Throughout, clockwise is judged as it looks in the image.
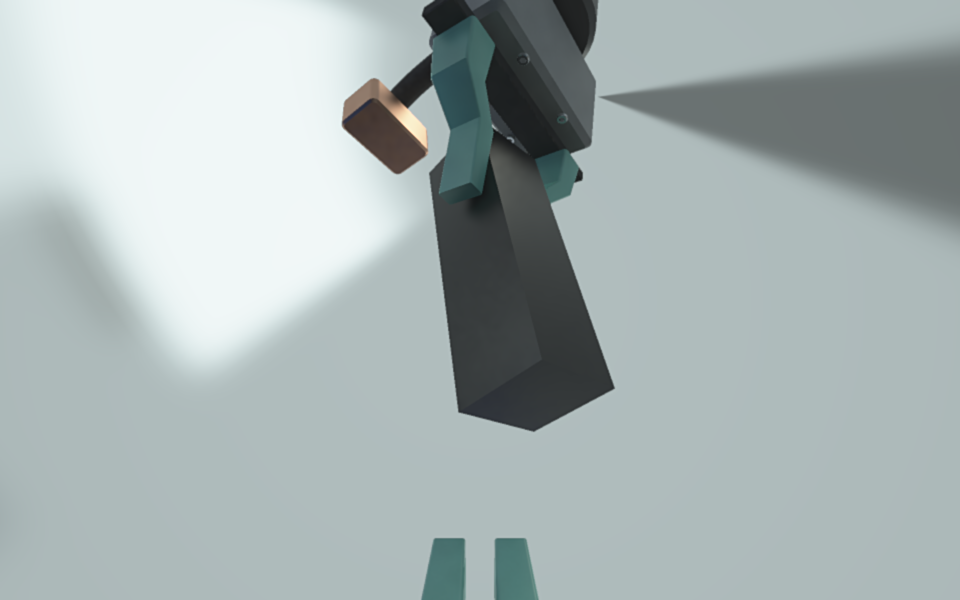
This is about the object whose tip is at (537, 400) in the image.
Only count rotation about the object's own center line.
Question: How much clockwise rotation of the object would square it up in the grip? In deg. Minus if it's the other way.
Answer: 12
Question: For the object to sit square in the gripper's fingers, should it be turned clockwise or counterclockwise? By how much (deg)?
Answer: Clockwise, 12°
